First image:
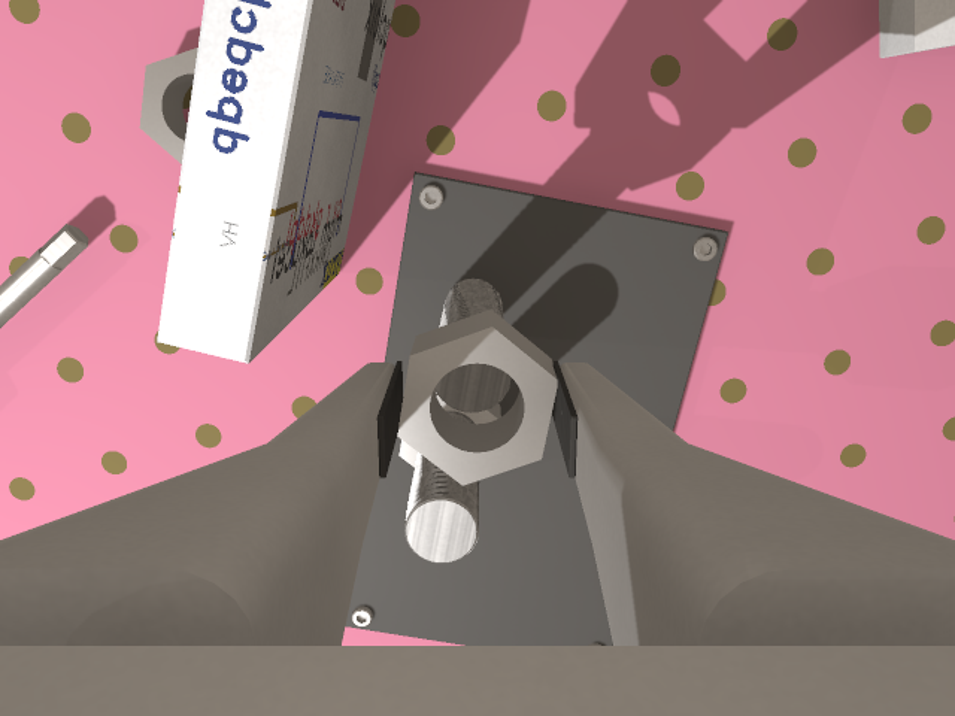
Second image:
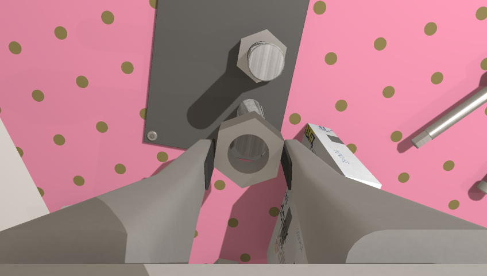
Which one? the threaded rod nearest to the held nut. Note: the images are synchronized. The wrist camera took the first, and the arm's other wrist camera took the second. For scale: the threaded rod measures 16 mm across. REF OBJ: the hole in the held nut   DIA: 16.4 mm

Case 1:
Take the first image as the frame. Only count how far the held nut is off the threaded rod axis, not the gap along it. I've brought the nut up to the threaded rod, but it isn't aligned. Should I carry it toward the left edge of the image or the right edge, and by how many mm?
The left edge, 1.1 mm
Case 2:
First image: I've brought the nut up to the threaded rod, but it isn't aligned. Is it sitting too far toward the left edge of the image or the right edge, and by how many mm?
The right edge, 1.1 mm
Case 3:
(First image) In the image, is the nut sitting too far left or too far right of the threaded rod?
Right
